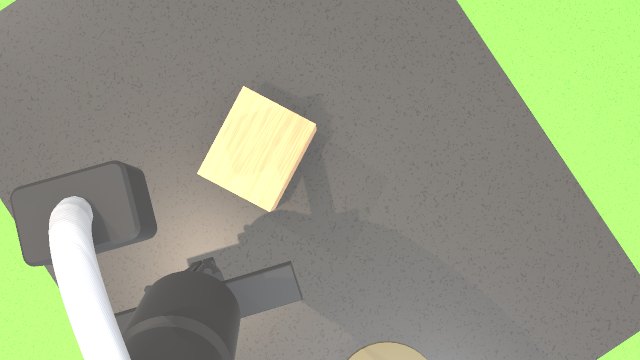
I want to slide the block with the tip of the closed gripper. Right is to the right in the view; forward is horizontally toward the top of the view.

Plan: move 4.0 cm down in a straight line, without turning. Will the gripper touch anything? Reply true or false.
false
